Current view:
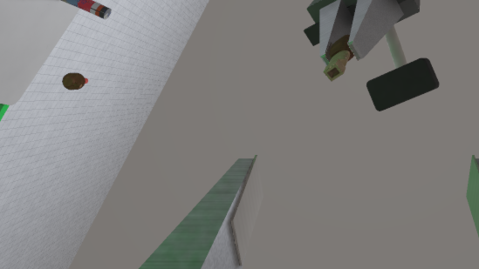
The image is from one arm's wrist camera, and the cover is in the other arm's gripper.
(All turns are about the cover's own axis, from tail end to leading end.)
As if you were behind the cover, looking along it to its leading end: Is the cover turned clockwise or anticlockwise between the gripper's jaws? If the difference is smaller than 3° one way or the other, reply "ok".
Clockwise
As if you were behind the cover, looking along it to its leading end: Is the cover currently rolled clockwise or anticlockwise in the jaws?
Clockwise
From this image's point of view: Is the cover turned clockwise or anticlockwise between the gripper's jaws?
Anticlockwise
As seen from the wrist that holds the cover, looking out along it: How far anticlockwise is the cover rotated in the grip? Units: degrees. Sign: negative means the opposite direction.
-8.3
